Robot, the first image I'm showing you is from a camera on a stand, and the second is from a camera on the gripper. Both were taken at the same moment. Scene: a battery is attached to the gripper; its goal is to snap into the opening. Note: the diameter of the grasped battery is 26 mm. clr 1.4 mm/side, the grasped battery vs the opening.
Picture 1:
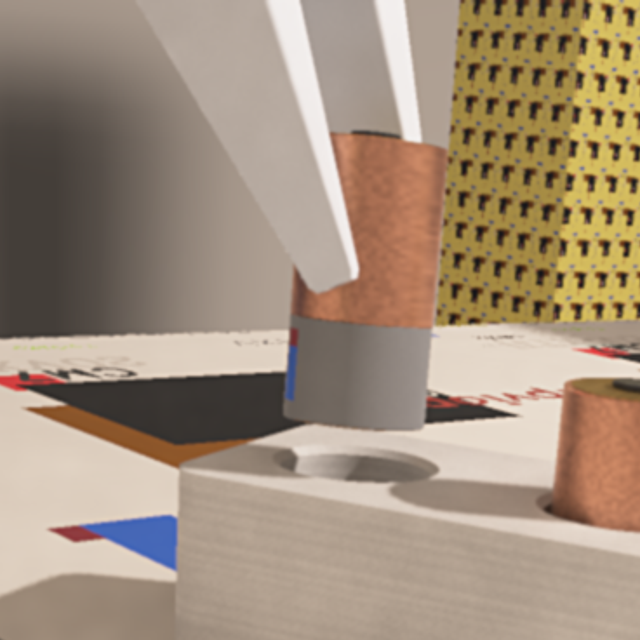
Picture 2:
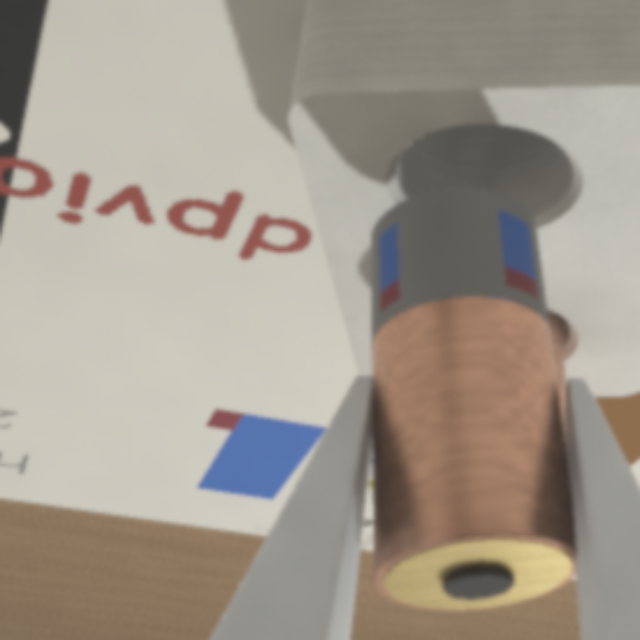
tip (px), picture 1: (353, 422)
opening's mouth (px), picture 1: (356, 463)
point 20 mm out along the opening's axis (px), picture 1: (362, 357)
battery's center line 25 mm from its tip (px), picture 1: (364, 284)
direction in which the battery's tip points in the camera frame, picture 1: [-0.10, 0.97, 0.24]
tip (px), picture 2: (454, 235)
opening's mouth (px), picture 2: (484, 184)
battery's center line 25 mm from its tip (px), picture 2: (464, 386)
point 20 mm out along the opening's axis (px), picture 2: (483, 296)
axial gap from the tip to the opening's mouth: 8.6 mm
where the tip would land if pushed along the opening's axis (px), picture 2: (455, 189)
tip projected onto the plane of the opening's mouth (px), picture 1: (351, 468)

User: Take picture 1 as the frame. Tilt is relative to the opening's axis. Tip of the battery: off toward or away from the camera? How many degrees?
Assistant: Toward, 5°

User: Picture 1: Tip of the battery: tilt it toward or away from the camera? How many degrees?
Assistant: Away, 5°

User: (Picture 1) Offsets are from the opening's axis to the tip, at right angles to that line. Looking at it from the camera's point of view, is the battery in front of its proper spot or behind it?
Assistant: front

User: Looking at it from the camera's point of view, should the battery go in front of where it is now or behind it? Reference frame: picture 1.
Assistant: behind

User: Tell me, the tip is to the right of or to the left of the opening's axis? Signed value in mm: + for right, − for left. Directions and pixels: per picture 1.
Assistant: -0.9

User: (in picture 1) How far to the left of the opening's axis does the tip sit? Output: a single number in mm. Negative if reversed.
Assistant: 0.9

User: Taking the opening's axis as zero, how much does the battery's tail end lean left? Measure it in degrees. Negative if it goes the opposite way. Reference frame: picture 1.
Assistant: -1

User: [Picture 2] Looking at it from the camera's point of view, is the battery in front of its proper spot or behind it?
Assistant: behind

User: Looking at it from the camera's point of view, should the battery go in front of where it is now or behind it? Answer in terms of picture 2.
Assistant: front
